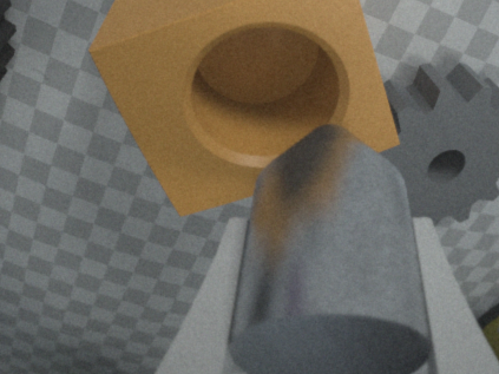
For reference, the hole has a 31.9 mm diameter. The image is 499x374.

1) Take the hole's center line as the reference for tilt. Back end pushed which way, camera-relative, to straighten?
Toward the camera.
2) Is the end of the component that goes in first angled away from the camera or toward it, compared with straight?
toward
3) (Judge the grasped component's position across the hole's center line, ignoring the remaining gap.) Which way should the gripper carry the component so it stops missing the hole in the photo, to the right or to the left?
It should carry it to the left.
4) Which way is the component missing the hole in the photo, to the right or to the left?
It's missing it to the right.
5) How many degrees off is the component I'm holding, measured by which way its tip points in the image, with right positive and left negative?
13°
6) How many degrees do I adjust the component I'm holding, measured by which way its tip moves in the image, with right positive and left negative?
-13°
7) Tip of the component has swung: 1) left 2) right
2
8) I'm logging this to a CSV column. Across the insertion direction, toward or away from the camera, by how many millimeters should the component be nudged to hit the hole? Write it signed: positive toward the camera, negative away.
14
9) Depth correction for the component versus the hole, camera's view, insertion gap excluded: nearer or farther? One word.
nearer
